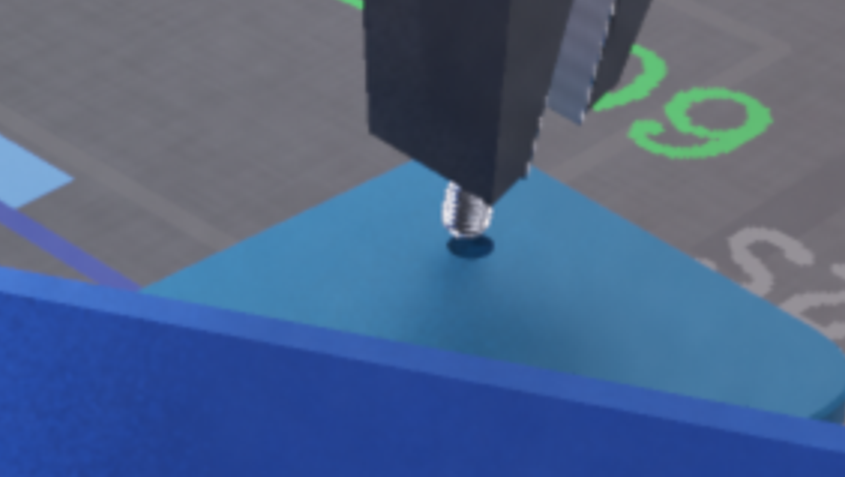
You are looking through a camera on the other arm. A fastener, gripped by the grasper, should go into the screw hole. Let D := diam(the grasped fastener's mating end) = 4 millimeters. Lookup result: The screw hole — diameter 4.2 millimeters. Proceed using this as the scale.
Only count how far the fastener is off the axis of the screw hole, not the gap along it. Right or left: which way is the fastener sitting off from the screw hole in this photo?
left
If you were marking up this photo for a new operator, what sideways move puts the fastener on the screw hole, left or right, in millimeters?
Right, 1 mm
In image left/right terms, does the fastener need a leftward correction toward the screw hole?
No
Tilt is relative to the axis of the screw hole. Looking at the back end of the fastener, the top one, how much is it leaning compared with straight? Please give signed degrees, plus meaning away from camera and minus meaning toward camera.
-12.4°
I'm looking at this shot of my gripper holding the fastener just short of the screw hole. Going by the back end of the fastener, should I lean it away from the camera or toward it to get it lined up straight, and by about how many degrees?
Away from the camera, 12.4°
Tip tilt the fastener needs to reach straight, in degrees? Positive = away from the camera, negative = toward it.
-12.4°
